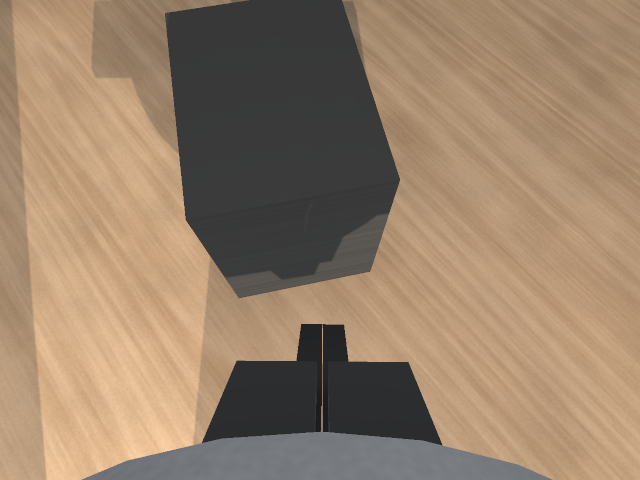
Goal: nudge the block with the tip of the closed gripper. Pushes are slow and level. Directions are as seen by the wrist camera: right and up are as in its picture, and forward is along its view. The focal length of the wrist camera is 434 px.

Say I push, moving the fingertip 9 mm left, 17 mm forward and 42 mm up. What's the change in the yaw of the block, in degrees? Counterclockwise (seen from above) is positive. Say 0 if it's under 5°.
0
